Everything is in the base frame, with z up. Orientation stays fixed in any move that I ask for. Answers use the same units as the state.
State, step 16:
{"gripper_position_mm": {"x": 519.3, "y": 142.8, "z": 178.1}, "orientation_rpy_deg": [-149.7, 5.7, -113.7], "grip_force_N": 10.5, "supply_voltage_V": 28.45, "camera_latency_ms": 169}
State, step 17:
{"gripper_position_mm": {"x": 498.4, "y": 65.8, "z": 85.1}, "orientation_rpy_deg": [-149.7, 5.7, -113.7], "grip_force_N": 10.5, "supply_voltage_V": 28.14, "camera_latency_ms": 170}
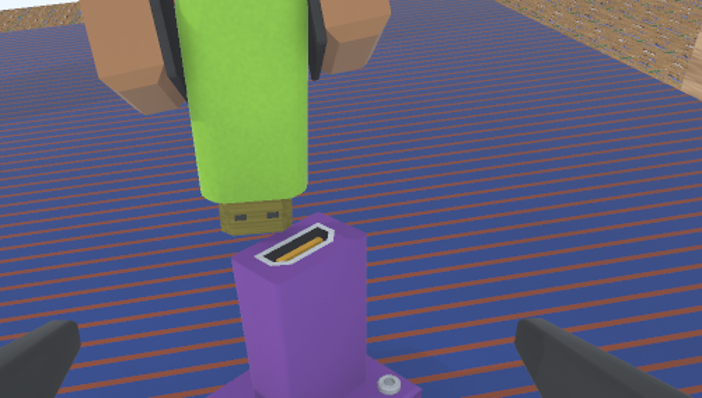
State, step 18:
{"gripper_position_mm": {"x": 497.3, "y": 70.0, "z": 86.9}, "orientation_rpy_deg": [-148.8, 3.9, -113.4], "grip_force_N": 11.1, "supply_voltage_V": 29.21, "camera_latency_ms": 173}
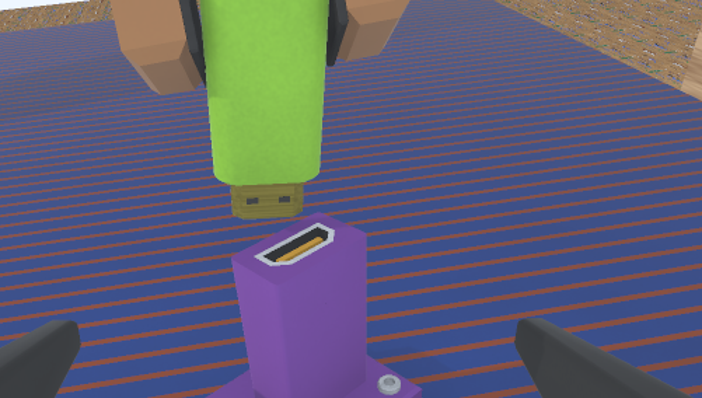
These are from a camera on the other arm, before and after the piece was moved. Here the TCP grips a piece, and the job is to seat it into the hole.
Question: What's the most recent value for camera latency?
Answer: 173 ms
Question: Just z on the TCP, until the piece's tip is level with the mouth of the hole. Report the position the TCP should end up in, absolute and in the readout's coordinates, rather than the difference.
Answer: {"x": 497.3, "y": 70.0, "z": 83.0}
